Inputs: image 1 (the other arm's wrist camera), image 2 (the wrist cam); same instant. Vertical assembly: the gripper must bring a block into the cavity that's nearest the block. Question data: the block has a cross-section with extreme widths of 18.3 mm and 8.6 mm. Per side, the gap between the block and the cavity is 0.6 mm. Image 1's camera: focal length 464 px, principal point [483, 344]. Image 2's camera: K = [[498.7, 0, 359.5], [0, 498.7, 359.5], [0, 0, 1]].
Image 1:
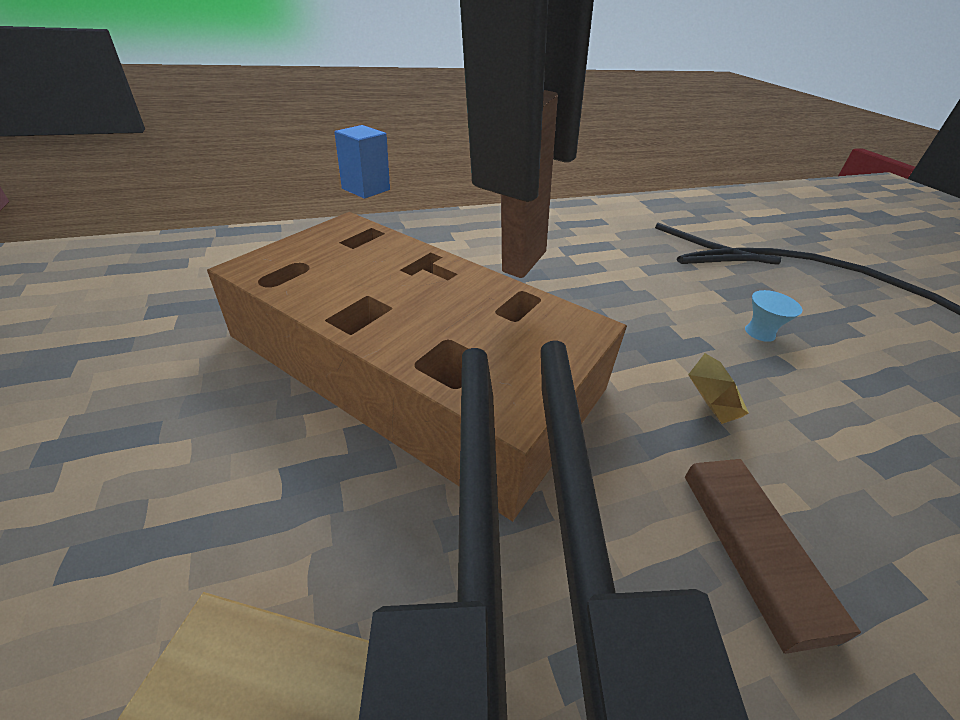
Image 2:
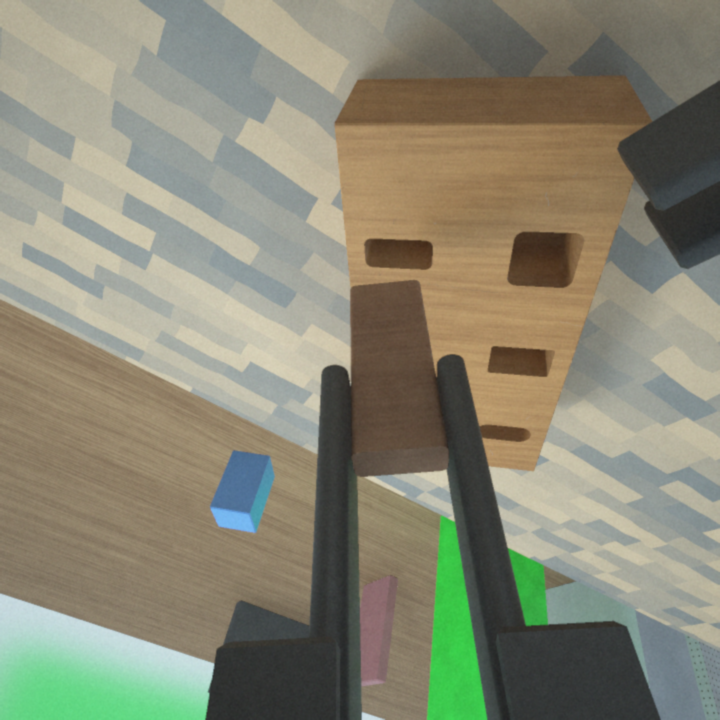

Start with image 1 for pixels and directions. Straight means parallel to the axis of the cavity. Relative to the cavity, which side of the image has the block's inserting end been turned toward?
Right
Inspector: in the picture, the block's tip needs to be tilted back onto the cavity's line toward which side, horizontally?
Left
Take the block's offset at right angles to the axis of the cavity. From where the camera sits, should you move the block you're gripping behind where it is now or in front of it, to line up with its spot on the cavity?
In front
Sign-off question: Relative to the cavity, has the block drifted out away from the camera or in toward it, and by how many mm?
Out away from the camera, 1 mm
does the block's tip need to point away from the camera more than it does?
no
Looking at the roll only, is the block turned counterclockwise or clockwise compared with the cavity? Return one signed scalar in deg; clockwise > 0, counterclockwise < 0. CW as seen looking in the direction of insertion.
-2
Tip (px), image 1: [524, 259]
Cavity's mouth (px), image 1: [518, 305]
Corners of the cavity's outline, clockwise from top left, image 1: [492, 312], [520, 289], [543, 299], [516, 323]
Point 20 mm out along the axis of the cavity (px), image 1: [525, 257]
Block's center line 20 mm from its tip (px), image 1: [526, 208]
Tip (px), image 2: [385, 295]
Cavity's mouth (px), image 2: [398, 254]
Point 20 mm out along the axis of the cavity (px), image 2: [389, 298]
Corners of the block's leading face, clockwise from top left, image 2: [349, 285], [420, 278], [420, 305], [353, 311]
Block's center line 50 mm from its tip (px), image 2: [400, 456]
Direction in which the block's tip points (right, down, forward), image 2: [-0.02, -0.71, 0.70]
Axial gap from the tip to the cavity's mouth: 18 mm
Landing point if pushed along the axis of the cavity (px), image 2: [394, 256]
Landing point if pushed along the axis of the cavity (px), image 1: [518, 303]
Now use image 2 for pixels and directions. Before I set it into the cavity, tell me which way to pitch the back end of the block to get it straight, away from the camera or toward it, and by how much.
Away from the camera by 2°
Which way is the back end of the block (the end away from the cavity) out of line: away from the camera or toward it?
Toward it
